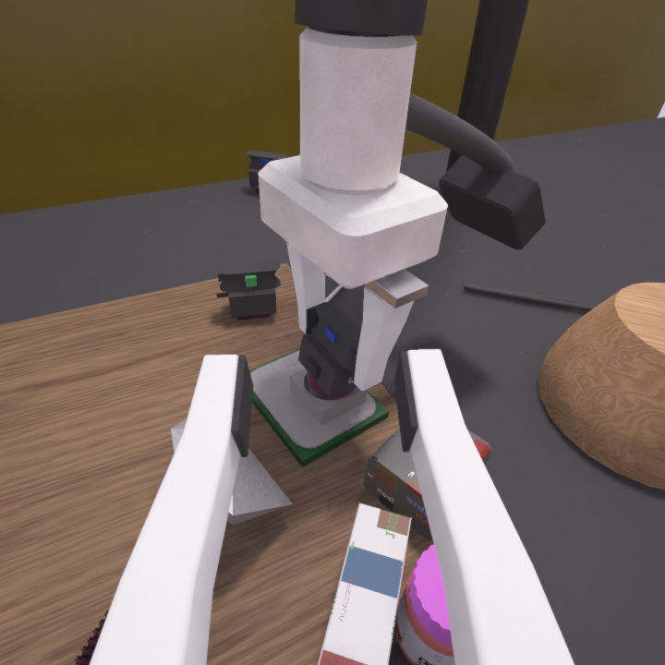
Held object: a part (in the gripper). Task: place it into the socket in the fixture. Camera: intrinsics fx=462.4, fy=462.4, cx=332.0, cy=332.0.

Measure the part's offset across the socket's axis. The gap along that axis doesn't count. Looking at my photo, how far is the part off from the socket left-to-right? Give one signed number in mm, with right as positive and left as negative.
+1 mm
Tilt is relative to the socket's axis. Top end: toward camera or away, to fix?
toward
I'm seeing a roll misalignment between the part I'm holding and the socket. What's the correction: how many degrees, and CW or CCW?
3° CCW
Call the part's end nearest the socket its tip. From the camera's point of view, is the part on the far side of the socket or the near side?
The near side
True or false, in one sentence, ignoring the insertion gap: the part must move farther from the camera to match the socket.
True, it must move farther from the camera.
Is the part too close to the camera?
Yes.
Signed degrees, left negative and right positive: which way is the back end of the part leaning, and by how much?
+7°
